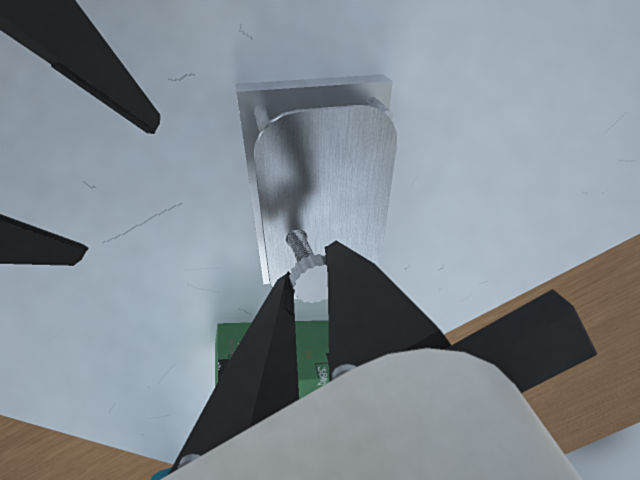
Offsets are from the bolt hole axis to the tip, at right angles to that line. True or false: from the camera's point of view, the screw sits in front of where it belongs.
True

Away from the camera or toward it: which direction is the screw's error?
Toward the camera.

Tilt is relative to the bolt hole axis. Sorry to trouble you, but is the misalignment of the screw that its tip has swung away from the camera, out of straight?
Yes

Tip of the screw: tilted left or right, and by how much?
Left by 5°
